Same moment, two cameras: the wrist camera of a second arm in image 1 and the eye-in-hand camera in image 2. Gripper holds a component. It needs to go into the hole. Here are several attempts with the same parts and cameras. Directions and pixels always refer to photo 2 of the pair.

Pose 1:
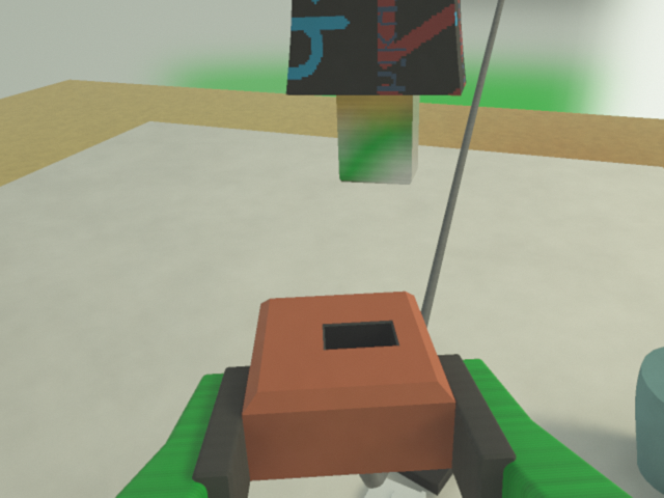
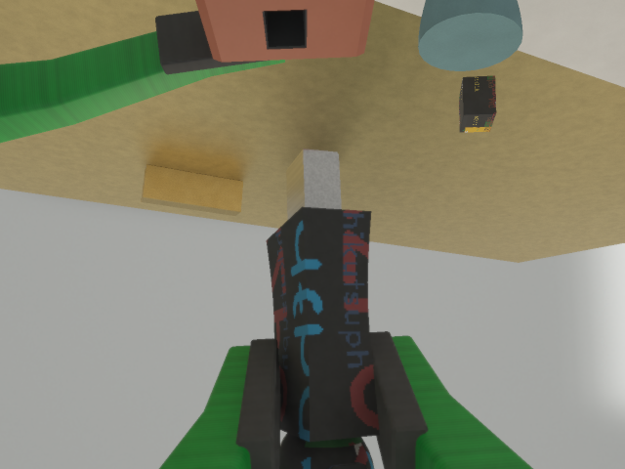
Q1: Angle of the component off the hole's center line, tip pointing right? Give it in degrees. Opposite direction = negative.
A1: 1

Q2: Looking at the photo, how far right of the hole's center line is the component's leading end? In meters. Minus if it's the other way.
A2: 0.0040

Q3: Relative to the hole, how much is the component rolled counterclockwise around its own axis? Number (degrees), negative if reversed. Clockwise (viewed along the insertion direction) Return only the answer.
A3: -18

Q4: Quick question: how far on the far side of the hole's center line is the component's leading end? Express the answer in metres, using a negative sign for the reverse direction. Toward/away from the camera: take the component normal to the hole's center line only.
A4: 0.0045

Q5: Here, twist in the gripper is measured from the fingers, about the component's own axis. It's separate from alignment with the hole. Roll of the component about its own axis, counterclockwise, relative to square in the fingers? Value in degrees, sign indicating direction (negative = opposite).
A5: -18
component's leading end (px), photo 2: (311, 160)

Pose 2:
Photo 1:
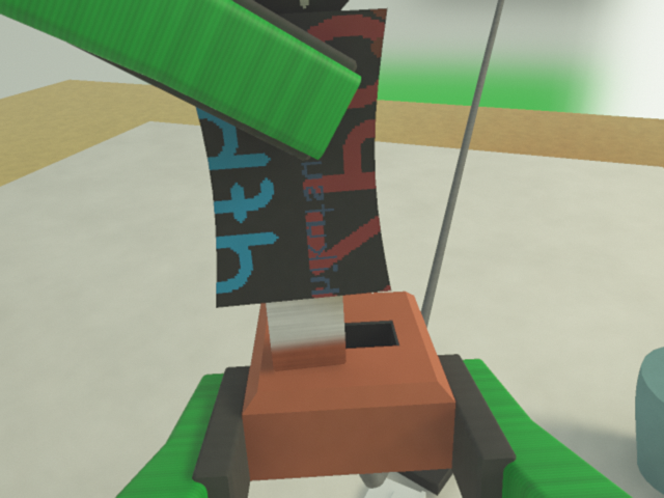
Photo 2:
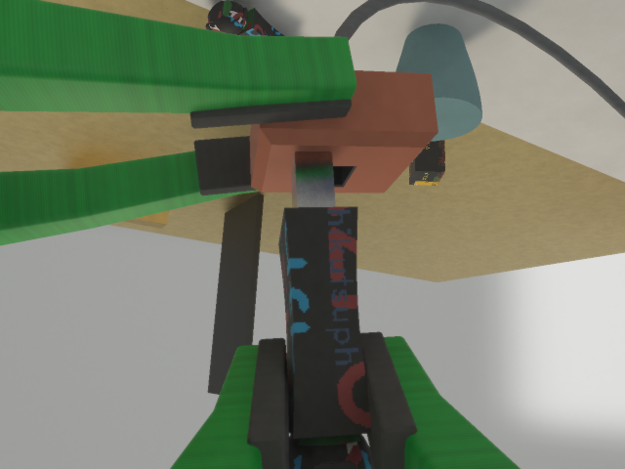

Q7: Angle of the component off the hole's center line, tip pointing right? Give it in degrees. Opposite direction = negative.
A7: 0

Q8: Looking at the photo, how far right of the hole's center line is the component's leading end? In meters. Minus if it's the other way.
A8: -0.0046

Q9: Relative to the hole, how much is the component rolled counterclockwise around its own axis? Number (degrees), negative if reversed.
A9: 3

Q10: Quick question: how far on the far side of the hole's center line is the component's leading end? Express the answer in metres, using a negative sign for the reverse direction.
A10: -0.0108

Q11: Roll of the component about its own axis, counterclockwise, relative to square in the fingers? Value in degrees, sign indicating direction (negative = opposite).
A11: -5
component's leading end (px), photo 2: (310, 162)

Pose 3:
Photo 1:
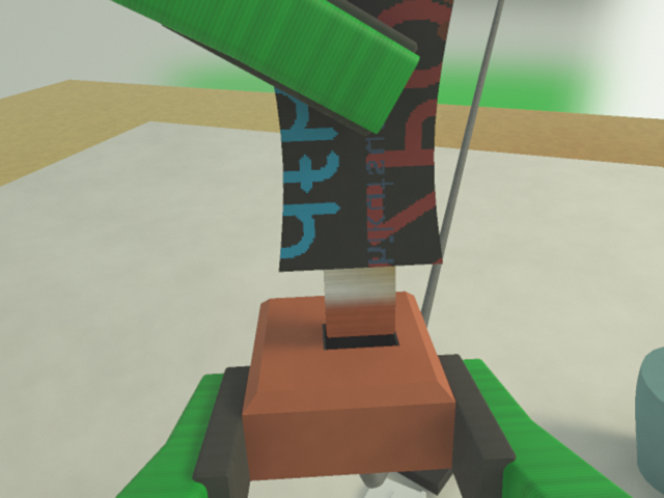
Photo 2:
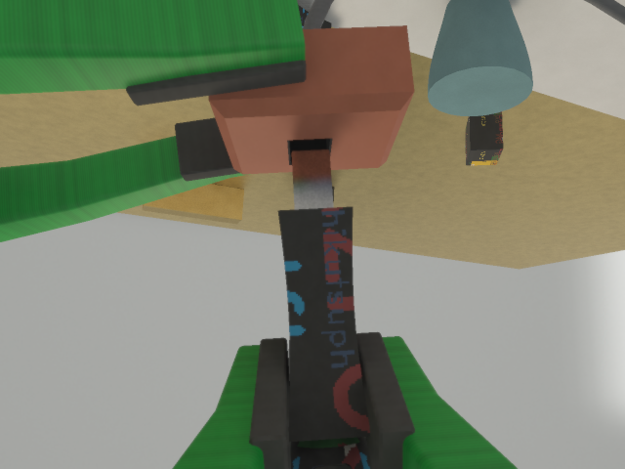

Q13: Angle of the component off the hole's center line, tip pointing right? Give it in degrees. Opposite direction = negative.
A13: 0

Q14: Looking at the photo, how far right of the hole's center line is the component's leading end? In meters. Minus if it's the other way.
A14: 0.0000

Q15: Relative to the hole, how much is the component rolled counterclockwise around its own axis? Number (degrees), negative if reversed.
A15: 0

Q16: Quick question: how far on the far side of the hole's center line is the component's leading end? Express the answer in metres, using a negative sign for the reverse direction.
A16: 0.0000

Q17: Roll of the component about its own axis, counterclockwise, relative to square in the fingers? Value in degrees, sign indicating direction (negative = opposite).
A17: 0
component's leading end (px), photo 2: (310, 160)

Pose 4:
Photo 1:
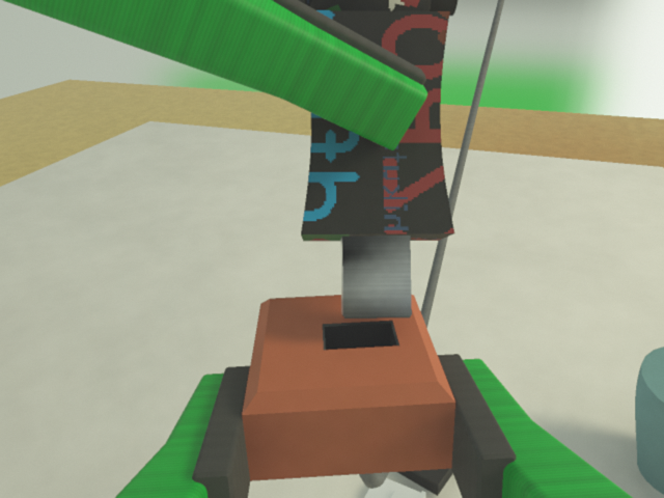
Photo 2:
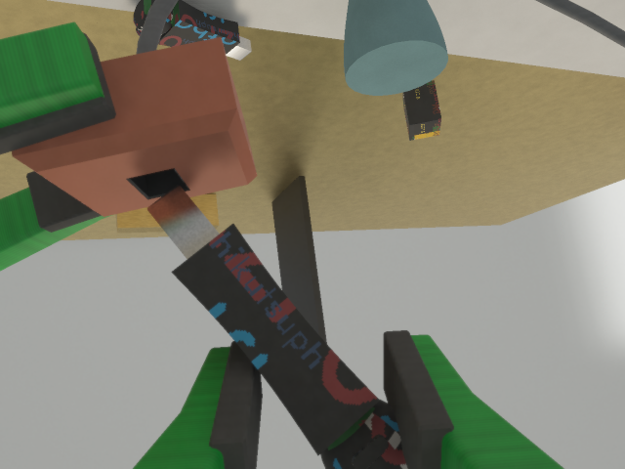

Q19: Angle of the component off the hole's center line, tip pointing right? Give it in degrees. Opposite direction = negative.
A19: -26

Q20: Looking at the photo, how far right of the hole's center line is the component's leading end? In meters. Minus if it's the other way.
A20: 0.0011

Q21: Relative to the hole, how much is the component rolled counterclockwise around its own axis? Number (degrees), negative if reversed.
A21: -1

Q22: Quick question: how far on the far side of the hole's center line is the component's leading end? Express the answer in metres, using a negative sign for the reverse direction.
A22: 0.0030

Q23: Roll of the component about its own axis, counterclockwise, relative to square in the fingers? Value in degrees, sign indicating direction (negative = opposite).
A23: -1
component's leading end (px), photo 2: (169, 203)

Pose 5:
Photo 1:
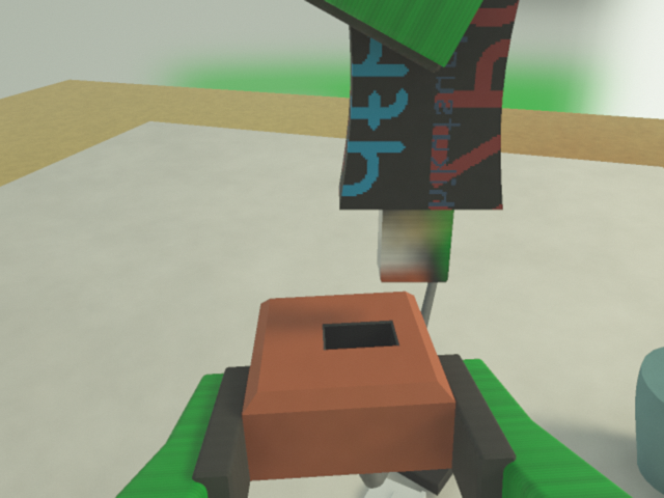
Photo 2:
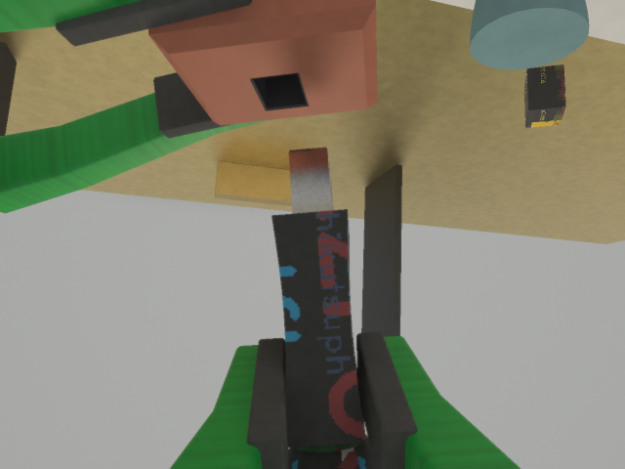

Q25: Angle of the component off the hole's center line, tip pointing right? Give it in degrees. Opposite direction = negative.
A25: 0

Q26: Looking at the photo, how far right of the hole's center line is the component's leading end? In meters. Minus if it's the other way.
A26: 0.0053

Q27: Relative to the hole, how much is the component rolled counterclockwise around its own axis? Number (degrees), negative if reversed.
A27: -2

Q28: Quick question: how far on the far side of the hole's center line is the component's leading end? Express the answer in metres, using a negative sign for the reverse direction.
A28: 0.0098

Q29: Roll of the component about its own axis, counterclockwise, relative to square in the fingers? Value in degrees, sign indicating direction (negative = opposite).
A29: 6
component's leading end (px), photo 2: (310, 157)

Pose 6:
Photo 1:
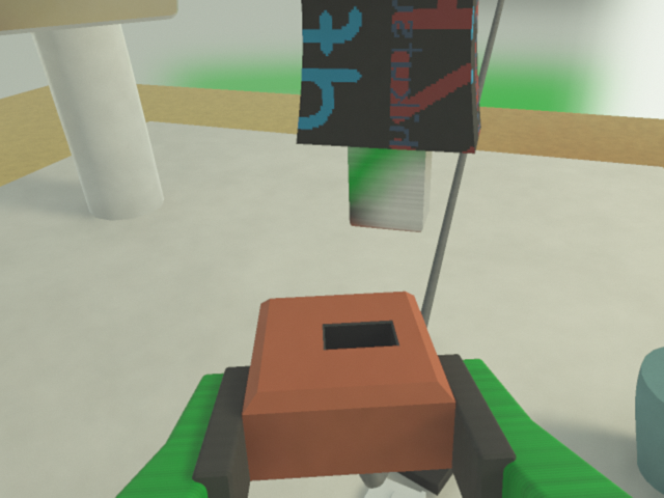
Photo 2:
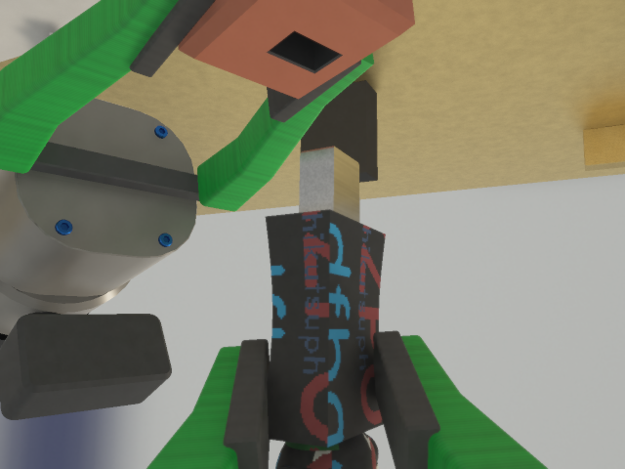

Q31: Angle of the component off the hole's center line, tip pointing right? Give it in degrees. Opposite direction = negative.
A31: 4

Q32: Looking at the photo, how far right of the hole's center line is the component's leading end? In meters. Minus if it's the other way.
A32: 0.0042

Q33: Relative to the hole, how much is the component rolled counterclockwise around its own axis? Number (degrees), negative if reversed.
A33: -19

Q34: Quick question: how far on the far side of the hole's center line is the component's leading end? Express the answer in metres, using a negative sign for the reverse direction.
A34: 0.0040

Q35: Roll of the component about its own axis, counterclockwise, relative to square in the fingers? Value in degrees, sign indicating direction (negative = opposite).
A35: 30
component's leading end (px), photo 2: (330, 157)
